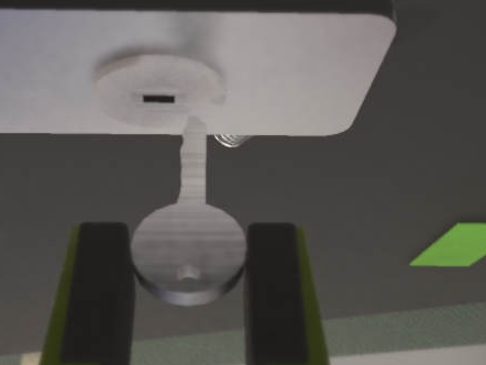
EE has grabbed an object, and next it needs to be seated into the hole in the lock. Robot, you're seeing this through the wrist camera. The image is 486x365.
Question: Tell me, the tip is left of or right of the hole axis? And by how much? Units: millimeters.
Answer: Right, 7 mm
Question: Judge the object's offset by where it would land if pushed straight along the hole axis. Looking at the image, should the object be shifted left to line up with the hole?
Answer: Yes
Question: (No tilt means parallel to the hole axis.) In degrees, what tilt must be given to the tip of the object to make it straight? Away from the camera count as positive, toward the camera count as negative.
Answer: -21.6°
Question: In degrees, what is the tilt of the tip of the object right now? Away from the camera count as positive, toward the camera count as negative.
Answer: +21.6°
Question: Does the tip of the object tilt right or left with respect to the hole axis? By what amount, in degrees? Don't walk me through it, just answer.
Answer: Right, 1.3°
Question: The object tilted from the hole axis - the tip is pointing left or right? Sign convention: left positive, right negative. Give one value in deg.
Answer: -1.3
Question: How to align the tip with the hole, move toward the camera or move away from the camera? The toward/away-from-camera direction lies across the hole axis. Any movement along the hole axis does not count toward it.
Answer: Toward
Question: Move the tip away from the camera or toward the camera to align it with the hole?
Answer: Toward
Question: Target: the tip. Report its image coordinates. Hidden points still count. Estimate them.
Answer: [192, 120]
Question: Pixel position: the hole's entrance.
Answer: [158, 99]
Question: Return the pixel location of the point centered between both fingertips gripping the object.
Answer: [188, 259]
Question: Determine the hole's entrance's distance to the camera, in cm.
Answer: 15.9 cm
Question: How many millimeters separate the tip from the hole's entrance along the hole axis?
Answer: 3 mm
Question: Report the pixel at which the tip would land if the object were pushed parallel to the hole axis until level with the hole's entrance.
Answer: [192, 109]
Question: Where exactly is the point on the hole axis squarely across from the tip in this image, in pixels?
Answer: [158, 110]
